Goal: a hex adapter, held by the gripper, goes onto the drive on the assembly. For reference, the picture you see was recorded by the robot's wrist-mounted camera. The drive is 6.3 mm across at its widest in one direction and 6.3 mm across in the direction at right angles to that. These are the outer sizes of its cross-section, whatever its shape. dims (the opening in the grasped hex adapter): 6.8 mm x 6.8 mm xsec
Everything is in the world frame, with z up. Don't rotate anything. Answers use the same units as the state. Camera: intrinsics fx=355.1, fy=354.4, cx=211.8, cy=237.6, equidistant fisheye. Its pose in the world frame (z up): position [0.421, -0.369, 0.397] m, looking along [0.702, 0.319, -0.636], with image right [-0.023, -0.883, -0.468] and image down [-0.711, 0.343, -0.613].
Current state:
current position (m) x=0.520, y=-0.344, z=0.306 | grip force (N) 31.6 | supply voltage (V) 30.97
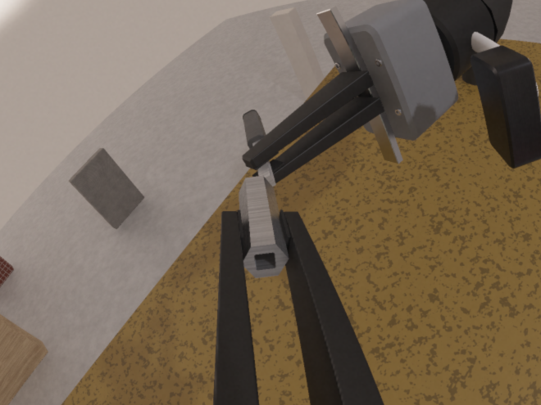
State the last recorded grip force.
31.6 N
